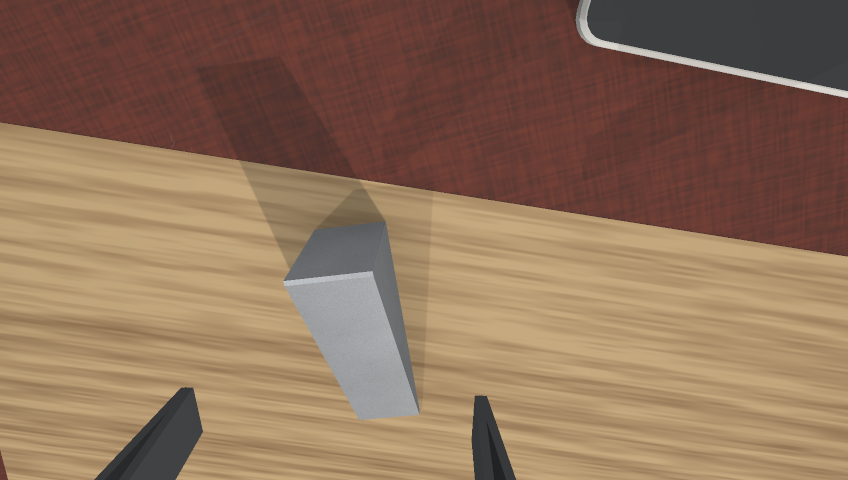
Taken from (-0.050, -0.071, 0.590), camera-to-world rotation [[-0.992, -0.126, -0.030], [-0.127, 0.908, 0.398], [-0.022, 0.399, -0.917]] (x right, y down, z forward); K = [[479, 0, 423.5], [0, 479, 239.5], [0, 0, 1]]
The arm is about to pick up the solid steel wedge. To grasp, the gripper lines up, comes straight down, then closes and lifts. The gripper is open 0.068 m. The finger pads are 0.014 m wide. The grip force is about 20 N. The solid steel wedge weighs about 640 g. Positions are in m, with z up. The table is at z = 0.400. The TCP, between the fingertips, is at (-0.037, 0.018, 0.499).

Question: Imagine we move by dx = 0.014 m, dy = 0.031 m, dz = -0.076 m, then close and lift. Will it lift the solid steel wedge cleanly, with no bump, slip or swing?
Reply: Yes.

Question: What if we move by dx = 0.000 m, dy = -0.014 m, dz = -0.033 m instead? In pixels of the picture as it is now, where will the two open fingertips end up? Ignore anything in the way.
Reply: (245, 294) and (473, 300)

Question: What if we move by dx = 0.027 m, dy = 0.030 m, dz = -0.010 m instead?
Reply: (127, 453) and (360, 460)
